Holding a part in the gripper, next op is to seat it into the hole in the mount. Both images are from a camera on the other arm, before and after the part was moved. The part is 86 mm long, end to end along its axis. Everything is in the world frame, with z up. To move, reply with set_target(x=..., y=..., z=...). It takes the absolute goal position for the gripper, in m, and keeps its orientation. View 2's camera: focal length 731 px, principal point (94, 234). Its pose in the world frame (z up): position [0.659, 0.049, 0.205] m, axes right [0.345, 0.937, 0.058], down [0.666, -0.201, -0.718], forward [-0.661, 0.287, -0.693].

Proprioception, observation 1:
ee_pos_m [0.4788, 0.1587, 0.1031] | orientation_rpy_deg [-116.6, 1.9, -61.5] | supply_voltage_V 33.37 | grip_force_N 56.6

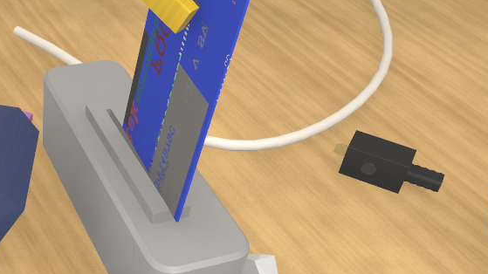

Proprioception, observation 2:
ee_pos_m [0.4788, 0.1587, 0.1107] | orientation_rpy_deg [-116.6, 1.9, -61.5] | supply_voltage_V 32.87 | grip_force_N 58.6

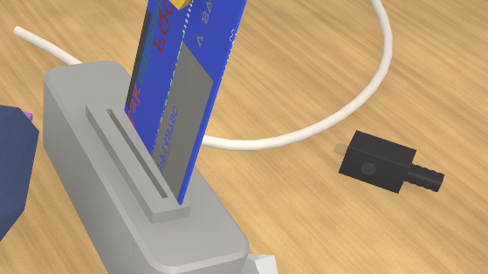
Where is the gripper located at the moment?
[0.4788, 0.1587, 0.1107]
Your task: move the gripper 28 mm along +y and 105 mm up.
set_target(x=0.4788, y=0.1867, z=0.2157)
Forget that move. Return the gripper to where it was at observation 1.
set_target(x=0.4788, y=0.1587, z=0.1031)
